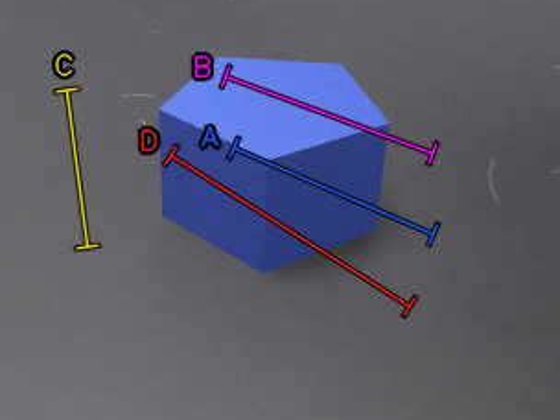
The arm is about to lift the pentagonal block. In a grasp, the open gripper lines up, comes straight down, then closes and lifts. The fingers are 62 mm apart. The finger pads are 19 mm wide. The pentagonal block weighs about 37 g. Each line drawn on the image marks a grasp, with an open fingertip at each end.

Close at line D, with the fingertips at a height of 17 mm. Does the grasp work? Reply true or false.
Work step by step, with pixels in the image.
Open fingertips: (170, 155) and (409, 306)
Way in: a finger hits the pentagonal block at (203, 102).
Answer: false
